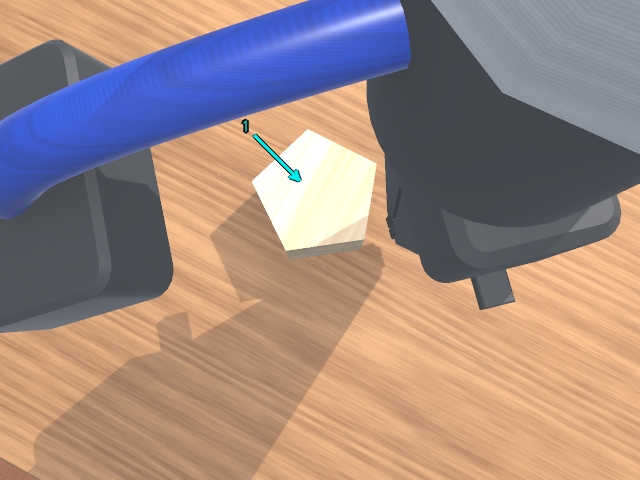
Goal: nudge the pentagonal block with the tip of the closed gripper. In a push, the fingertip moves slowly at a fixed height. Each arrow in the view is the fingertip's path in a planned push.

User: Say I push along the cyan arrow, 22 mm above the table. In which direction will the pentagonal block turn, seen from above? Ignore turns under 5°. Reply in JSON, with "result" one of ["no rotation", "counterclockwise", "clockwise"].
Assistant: {"result": "no rotation"}
